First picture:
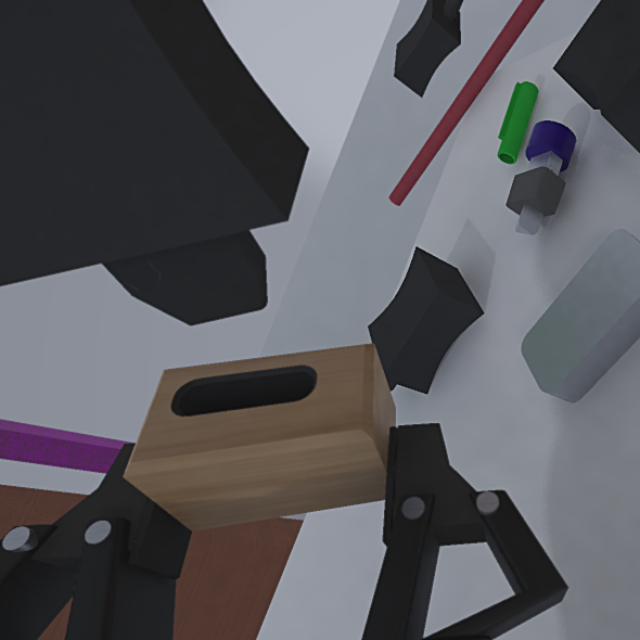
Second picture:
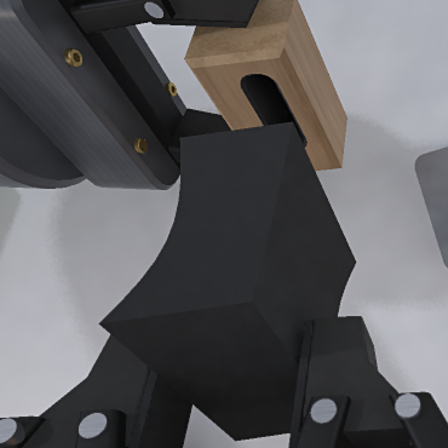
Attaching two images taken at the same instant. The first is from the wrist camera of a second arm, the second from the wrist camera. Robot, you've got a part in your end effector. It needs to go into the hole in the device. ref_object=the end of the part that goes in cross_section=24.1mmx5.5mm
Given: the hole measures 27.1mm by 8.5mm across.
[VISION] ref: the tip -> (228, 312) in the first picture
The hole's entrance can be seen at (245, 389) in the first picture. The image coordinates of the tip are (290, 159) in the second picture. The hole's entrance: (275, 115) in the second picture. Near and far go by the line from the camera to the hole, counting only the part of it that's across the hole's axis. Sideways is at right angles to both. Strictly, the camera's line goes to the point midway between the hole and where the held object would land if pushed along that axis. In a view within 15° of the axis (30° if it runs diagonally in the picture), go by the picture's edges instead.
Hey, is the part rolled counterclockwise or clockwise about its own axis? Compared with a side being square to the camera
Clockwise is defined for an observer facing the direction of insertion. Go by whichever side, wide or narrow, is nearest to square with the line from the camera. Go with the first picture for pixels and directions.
Clockwise
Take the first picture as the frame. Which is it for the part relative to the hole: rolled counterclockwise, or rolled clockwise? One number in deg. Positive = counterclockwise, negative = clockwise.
0
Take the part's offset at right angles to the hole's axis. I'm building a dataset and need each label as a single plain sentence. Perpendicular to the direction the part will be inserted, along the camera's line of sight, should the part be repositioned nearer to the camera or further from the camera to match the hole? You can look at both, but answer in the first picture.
It should be repositioned nearer to the camera.
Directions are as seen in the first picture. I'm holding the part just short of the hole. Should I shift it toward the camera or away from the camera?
I should shift it toward the camera.
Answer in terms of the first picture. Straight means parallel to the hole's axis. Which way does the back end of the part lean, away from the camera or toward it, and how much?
Away from the camera, 6 degrees.
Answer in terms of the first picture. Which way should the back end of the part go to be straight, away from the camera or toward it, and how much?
Toward the camera, 6 degrees.
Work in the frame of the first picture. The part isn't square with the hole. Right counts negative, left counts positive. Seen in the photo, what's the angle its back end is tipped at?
5°
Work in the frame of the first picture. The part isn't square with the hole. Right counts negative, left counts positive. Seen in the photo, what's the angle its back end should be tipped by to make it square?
-5°
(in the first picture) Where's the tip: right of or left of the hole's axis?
Right
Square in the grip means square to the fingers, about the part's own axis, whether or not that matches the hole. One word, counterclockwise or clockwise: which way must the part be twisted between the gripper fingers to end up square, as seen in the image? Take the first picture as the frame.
clockwise
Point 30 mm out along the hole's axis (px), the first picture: (165, 273)
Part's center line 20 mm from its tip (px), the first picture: (154, 217)
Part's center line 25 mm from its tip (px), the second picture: (277, 219)
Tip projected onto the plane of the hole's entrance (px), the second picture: (297, 120)
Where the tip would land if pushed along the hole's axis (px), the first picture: (263, 369)
